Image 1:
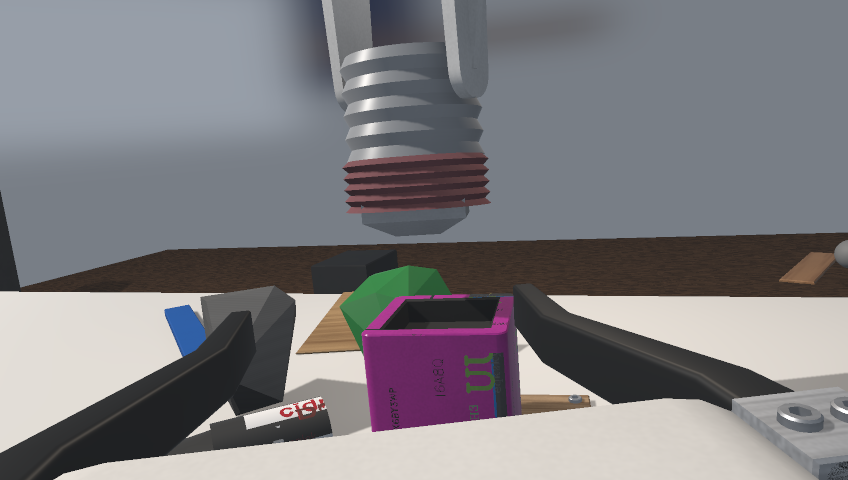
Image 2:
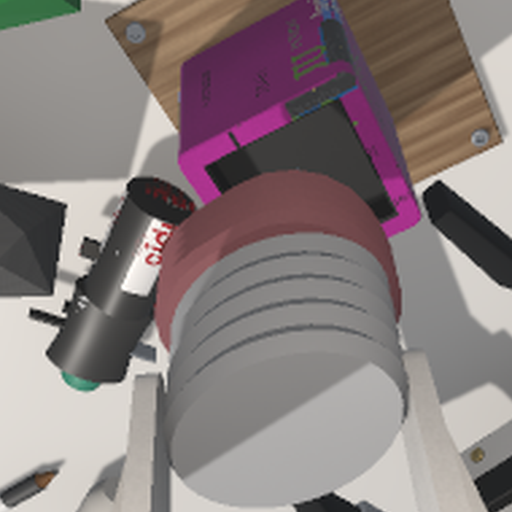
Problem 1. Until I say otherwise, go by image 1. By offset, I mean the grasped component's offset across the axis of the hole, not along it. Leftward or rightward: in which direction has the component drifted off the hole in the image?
Leftward
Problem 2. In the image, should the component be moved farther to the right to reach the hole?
Yes
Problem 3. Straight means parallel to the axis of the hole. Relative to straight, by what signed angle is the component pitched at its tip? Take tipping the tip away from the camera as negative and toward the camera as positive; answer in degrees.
+4°
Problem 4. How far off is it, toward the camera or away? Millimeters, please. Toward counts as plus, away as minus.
-6 mm
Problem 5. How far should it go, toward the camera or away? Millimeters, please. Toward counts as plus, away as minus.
+6 mm
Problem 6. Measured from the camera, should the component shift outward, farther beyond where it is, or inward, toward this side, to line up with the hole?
Inward
